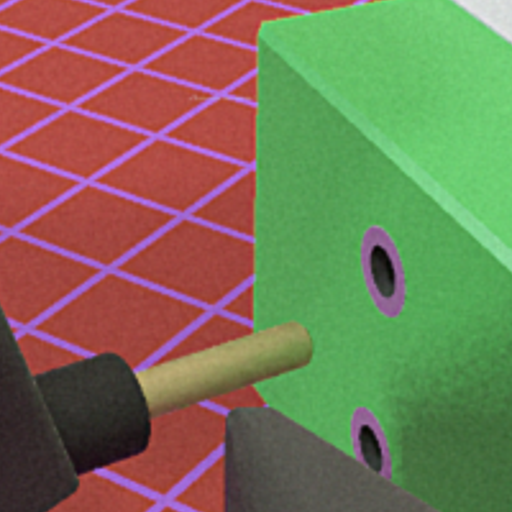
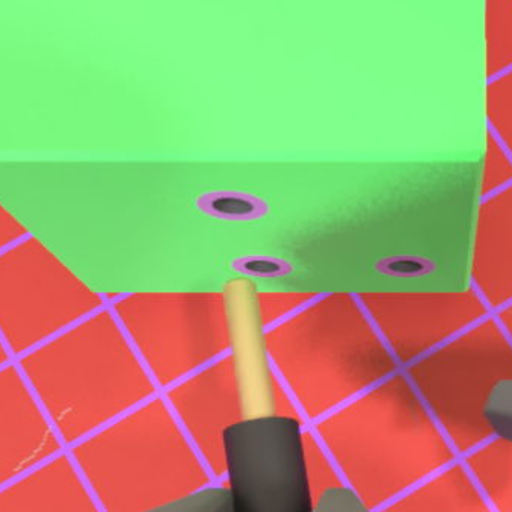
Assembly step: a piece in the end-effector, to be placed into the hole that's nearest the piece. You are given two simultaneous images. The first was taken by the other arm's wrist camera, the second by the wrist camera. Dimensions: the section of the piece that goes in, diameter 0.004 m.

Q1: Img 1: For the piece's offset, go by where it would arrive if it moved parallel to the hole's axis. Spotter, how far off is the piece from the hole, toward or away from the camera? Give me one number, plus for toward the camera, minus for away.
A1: -3.4 mm
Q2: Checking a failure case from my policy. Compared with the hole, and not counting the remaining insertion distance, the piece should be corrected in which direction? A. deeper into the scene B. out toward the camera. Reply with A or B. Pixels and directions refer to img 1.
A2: B
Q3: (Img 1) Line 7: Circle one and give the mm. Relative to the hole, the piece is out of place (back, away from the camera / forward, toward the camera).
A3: Back, away from the camera, 3.4 mm
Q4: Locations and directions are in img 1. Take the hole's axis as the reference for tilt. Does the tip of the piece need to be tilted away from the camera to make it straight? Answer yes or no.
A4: no
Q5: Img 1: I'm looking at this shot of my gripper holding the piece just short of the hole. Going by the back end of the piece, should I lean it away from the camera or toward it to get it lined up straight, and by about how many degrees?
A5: Away from the camera, 10°
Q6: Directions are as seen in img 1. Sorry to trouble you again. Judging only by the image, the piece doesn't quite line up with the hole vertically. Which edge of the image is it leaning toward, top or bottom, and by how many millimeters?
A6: Bottom, 4.2 mm
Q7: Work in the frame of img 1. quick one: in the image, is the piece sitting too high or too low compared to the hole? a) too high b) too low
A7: b
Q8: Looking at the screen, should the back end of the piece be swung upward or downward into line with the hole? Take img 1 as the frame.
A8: upward
